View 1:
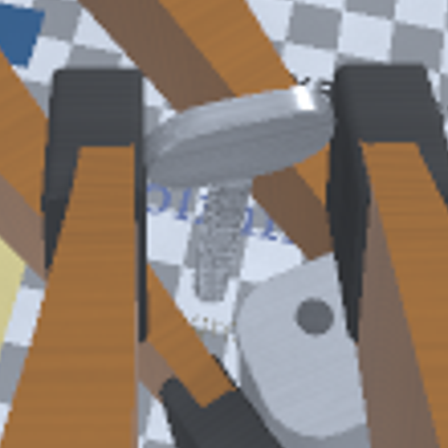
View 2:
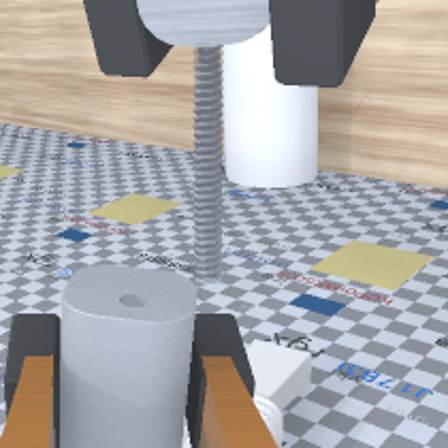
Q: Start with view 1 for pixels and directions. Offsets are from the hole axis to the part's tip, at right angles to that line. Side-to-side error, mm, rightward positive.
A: -11.7 mm

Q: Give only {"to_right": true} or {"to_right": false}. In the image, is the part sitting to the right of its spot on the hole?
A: {"to_right": false}

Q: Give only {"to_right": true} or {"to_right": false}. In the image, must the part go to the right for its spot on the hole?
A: {"to_right": true}

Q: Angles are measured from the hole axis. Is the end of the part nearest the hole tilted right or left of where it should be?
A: left

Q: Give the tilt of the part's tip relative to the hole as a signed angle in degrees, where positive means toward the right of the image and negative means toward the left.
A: -6°
